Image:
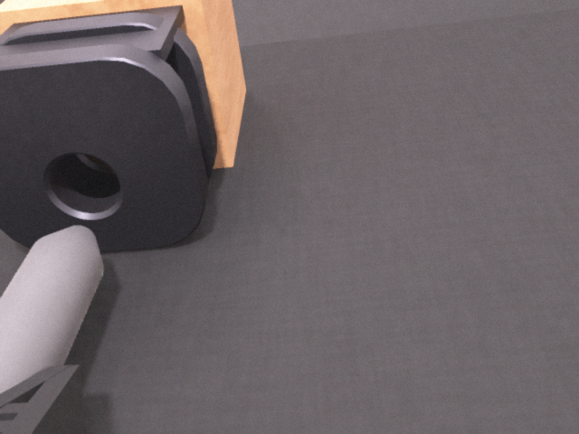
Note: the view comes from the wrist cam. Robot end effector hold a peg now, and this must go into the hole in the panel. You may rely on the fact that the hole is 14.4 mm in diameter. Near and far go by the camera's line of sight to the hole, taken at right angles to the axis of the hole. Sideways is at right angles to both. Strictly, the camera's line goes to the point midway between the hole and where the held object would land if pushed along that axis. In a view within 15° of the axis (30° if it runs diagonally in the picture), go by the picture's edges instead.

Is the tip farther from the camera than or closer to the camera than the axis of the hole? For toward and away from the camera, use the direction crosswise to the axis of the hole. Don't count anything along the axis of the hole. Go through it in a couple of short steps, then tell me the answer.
Tip at [80, 238], hole at [83, 187]
Gap along the axis ≈ 9.2 mm
Pushed straight in, it lands at [92, 211]
Its miss has a component of 18.0 px farther from the camera
Scale that way ≈ 3.83 px/mm
Offset = 18.0 / 3.83 = 4.7 mm
Answer: farther
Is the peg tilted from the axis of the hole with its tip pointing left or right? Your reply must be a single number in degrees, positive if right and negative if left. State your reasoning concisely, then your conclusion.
Tip at [80, 238]
30 mm back along its center line: [22, 348]
If it were straight, that would be at [27, 352]
The difference has a component of 5.9 px left
At about 6.57 px/mm, that's 5.9 / 6.57 = 0.9 mm
Its rear end leans asin(0.9 / 30) = 2° that way, so its tip points right
Answer: +2
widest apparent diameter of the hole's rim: 74 px
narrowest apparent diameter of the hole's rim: 56 px
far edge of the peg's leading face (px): [75, 248]
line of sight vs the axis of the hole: 37°
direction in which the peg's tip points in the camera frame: [0.03, -0.55, 0.83]
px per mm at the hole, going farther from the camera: 3.9
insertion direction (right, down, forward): [0.02, -0.58, 0.81]
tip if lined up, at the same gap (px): [70, 213]
